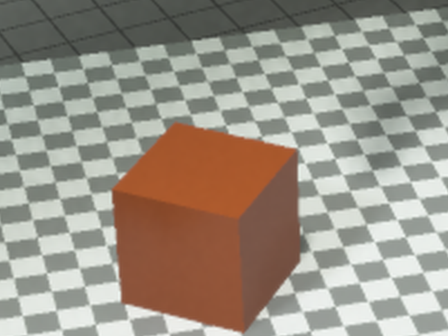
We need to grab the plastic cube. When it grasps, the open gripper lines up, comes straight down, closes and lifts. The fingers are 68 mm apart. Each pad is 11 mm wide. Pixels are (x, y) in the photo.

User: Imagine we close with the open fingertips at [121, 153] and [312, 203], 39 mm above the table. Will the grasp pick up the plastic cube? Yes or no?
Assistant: Yes
